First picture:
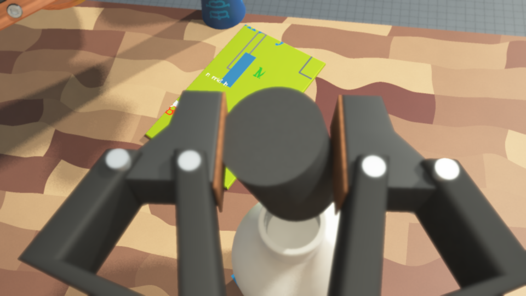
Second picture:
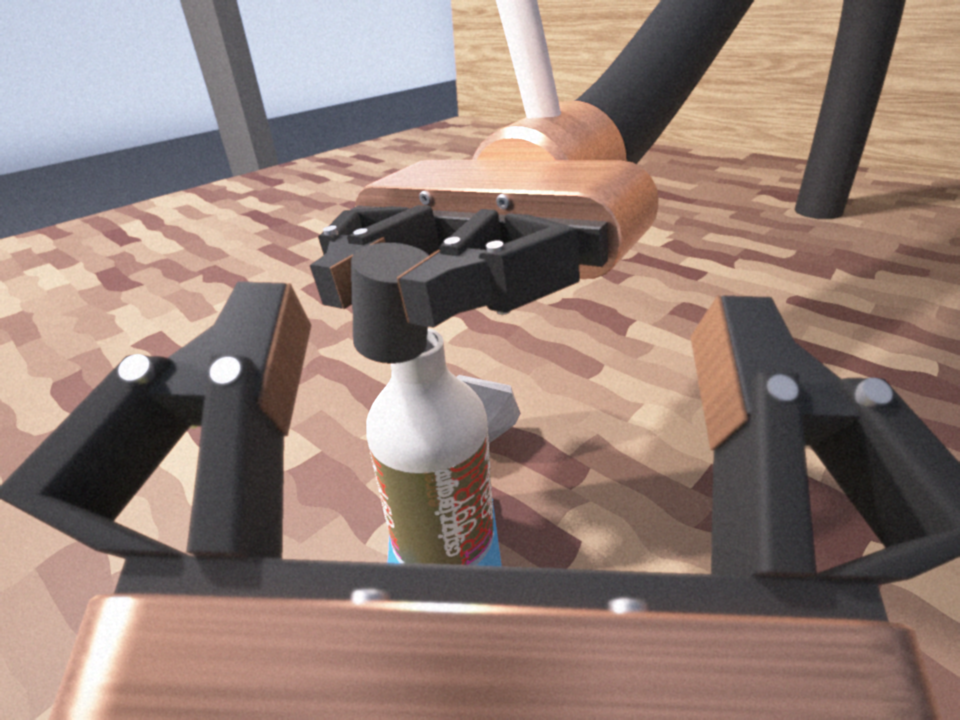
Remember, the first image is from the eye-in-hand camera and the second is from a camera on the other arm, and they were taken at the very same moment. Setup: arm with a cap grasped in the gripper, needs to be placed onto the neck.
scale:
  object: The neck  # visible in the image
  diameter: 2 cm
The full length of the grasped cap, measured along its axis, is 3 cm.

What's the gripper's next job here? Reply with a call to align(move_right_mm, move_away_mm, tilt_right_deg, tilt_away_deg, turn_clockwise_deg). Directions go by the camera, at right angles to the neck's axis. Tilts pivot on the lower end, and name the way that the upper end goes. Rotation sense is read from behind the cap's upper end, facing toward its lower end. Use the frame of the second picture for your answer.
align(8.6, 6.3, -9, 5, 0)
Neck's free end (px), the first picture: (292, 221)
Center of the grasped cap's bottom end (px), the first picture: (297, 179)
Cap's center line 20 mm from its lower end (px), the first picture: (281, 152)
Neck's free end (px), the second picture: (415, 341)
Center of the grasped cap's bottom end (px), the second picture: (390, 341)
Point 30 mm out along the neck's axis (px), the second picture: (404, 264)
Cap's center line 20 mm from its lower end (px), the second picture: (392, 291)
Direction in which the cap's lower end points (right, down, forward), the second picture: [-0.13, 0.78, 0.61]
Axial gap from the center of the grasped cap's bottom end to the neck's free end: 0.0056 m
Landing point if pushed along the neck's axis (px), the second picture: (392, 354)
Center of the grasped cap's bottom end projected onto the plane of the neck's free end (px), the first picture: (298, 187)
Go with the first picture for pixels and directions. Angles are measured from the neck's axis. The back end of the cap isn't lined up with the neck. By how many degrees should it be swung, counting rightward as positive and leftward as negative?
+10.8°
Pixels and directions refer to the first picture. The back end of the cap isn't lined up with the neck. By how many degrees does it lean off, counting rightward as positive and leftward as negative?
-10.8°
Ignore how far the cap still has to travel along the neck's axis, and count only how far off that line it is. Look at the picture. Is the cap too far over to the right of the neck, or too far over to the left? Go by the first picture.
right
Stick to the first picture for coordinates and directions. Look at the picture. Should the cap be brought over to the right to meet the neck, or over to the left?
left
